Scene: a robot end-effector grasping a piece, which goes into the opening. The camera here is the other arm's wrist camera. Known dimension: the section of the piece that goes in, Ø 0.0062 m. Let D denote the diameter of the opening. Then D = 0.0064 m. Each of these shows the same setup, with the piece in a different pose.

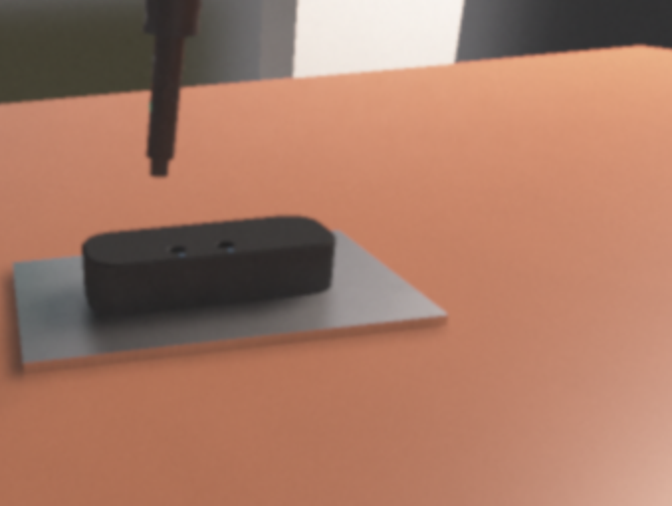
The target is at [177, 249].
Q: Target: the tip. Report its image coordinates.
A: [158, 174]

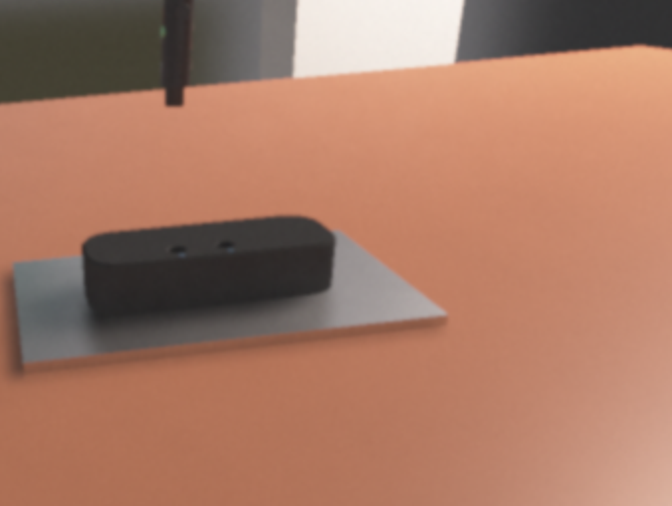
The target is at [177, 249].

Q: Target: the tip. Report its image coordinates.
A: [174, 105]

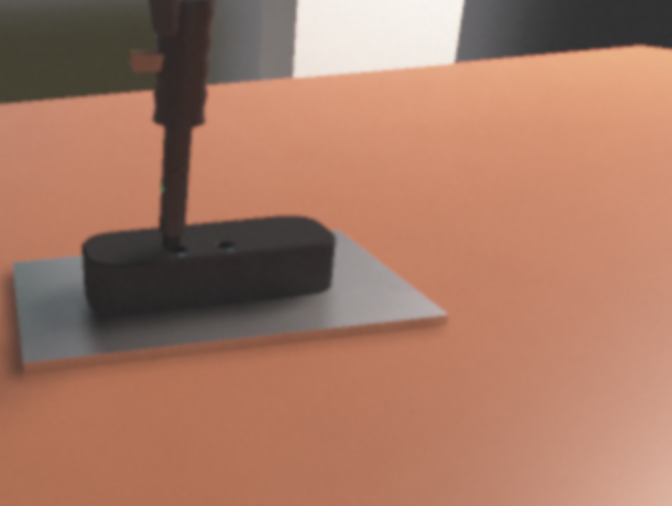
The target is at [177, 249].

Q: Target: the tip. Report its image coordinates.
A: [170, 245]

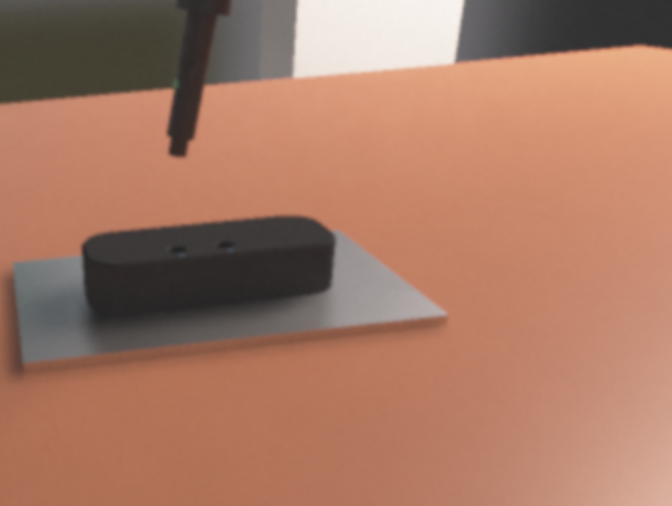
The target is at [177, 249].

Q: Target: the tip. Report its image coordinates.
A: [177, 155]
